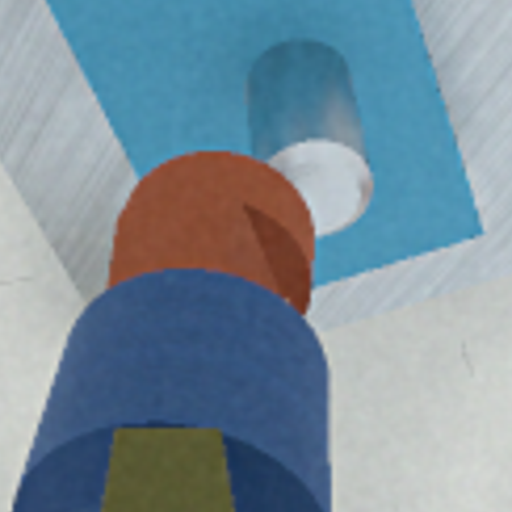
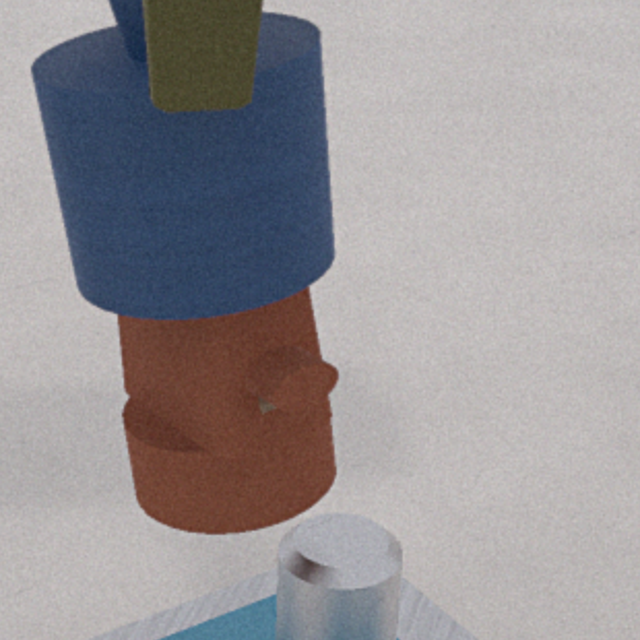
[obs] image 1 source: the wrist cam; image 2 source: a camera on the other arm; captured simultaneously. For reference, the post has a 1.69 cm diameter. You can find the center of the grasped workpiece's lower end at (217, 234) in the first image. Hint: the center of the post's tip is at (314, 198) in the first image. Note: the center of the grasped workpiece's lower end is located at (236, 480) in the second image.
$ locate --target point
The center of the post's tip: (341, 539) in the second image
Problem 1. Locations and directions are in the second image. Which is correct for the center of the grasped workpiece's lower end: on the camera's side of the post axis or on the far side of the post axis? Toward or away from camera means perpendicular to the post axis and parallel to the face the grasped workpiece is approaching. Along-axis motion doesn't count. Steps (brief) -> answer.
The second image: leading end at (236, 480), post at (341, 539)
The first image: leading end at (217, 234), post at (314, 198)
Let g be the gap along the axis, d the offset away from the second image's camera, and s the offset to the right in the second image
s ≈ -14.2 mm
In the second image it looks 6.9 mm out along the axis: 0.82 g + 0.57 d + 0.02 s = 6.9
In the first image it looks 2.7 mm out along the axis: 0.59 g - 0.74 d + 0.32 s = 2.7
Solving: g = 10.0 mm, d = -1.8 mm
Answer: Camera's side
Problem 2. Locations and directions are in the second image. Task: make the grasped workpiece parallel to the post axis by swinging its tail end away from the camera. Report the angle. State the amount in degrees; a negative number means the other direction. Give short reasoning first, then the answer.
If it were straight, the grasped workpiece would be seen about 57° from end-on
It's seen about 60° from end-on
Its tail end leans 60 - 57 = 3° away from the camera, so its leading end points towards the camera
Answer: -3
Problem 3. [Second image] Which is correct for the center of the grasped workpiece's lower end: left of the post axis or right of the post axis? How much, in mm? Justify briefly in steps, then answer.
Leading end at (236, 480), post at (341, 539)
Gap along the axis ≈ 10.0 mm
Pushed straight on, it lands at (235, 543)
Its miss has a component of 105.7 px left
Scale that way ≈ 7.46 px/mm
Offset = 105.7 / 7.46 = 14.2 mm
Answer: Left, 14.2 mm
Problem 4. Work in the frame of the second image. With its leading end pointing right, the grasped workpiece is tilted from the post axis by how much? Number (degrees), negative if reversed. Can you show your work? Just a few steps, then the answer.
Leading end at (236, 480)
30 mm back along its center line: (206, 268)
If it were straight, that would be at (238, 271)
The difference has a component of 32.5 px left
At about 8.24 px/mm, that's 32.5 / 8.24 = 3.9 mm
Its tail end leans asin(3.9 / 30) = 7° that way, so its leading end points right
Answer: 7
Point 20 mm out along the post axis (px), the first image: (328, 288)
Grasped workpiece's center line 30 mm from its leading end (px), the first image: (195, 374)
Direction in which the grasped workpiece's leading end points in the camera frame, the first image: [0.11, -0.63, 0.77]
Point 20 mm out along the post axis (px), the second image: (348, 411)
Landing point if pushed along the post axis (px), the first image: (215, 191)
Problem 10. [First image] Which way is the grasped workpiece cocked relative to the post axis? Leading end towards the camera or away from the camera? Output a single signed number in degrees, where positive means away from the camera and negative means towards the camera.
4
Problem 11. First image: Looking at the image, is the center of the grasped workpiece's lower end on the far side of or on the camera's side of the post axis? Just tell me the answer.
Camera's side
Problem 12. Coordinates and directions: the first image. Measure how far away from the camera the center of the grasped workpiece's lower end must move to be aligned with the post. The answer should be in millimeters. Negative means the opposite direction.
3.2
